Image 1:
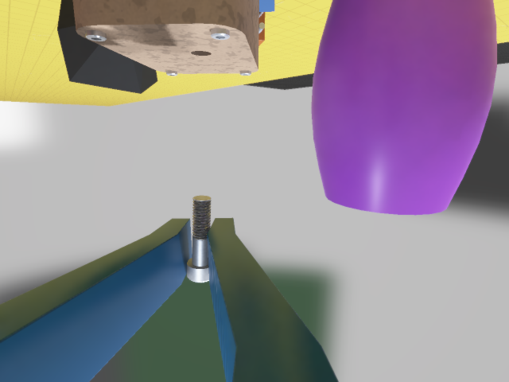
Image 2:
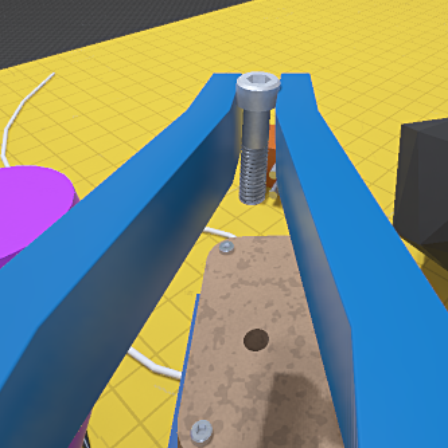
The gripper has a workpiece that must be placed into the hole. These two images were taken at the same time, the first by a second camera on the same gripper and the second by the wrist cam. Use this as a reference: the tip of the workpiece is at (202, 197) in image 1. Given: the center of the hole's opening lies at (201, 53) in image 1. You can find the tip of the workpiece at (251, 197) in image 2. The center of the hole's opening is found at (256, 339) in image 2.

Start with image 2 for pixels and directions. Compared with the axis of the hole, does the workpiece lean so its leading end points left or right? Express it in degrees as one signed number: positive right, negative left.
-2.9
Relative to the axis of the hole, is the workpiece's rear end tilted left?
no
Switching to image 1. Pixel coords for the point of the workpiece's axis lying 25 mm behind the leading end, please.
(200, 268)
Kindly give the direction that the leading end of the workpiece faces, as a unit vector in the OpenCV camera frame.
[0.06, -0.97, -0.24]
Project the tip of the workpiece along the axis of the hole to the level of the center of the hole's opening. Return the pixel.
(197, 48)
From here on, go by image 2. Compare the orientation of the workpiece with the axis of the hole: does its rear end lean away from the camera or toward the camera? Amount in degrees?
away, 1.4°
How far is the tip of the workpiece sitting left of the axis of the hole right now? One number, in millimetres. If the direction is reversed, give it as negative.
1.1
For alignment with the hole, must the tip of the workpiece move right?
yes
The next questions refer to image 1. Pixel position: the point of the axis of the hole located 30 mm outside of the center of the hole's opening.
(203, 150)
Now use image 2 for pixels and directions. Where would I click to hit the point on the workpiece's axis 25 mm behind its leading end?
(258, 91)
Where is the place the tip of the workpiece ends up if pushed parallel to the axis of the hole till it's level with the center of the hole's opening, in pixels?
(251, 364)
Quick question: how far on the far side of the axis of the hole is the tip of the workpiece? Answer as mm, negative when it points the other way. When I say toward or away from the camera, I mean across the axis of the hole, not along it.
-6.5
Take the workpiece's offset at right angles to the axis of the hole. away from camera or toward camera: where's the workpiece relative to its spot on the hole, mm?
toward camera, 6.5 mm
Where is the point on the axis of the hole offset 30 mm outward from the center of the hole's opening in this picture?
(256, 233)
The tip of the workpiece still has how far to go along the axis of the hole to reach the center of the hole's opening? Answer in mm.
44.3 mm
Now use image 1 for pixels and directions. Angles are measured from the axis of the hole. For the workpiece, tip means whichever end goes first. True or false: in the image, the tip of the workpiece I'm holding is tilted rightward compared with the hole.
True
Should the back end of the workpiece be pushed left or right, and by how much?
Right, 2.4°
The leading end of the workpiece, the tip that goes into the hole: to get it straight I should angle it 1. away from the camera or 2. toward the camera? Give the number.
1
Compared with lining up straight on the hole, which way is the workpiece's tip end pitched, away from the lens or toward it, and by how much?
Toward the lens, 2.2°
